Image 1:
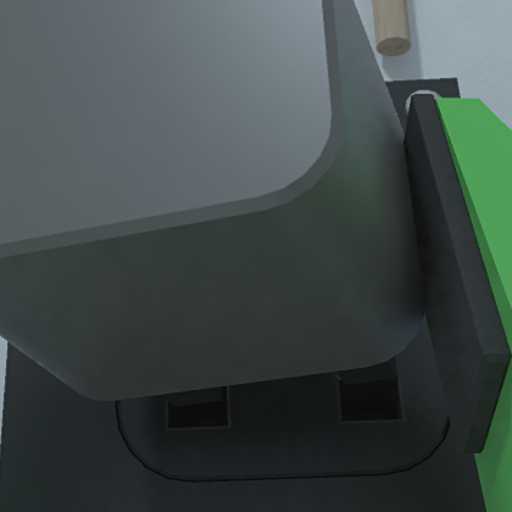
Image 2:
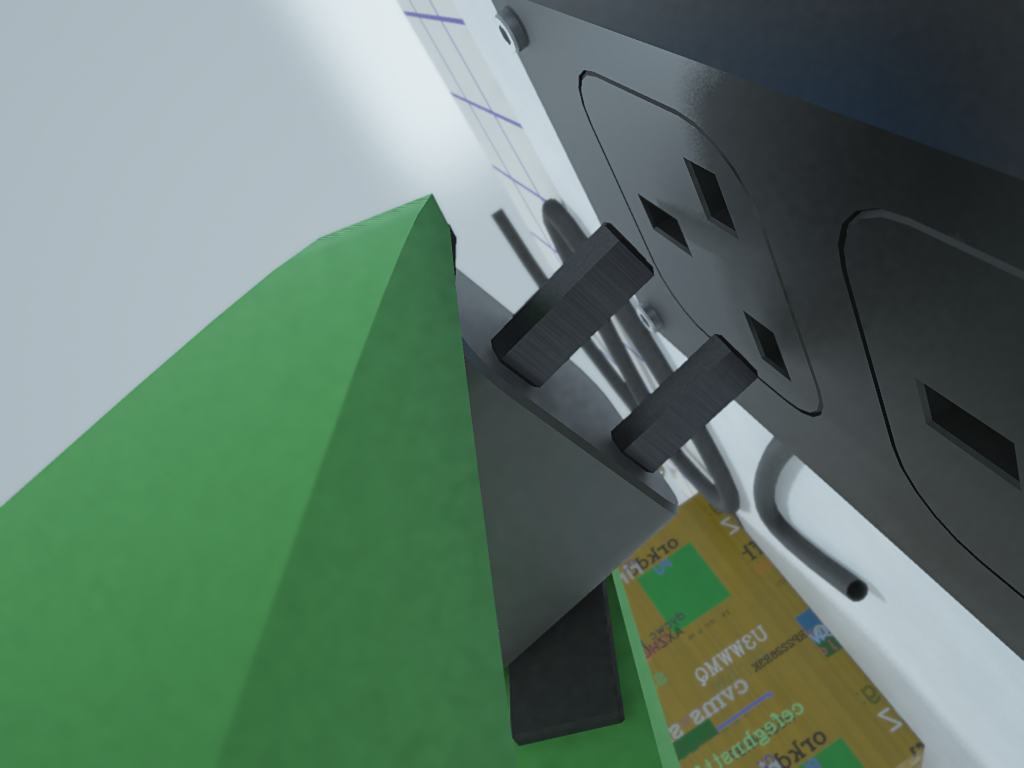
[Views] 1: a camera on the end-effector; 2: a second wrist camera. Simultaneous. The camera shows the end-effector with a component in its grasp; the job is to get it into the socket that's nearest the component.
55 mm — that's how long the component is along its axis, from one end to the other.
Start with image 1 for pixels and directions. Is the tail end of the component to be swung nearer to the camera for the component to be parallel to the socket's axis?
Yes

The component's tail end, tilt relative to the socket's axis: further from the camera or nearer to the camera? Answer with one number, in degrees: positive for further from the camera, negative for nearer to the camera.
4

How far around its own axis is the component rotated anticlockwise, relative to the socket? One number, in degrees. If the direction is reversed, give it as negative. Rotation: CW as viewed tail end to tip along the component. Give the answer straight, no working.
0

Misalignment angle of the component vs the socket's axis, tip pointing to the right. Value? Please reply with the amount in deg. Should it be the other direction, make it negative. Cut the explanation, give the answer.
17

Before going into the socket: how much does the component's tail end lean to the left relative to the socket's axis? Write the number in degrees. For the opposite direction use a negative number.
17

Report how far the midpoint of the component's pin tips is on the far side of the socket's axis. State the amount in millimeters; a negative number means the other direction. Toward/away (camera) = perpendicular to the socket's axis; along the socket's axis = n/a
1

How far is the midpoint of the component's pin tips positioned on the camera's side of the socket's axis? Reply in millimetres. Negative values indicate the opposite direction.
-1
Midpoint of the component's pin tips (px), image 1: (279, 306)
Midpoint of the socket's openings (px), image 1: (279, 329)
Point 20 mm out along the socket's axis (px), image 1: (278, 274)
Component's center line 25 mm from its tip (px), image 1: (213, 218)
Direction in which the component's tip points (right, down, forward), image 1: [0.34, 0.52, 0.78]
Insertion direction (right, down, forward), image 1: [0.06, 0.49, 0.87]
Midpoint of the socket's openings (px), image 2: (695, 246)
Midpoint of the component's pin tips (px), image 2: (653, 266)
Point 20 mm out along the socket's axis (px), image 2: (557, 340)
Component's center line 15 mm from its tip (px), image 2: (565, 353)
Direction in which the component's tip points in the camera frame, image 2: [0.69, -0.69, -0.22]
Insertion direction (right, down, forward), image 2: [0.83, -0.56, 0.01]
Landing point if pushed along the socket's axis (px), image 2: (689, 241)
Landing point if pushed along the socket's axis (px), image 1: (279, 319)
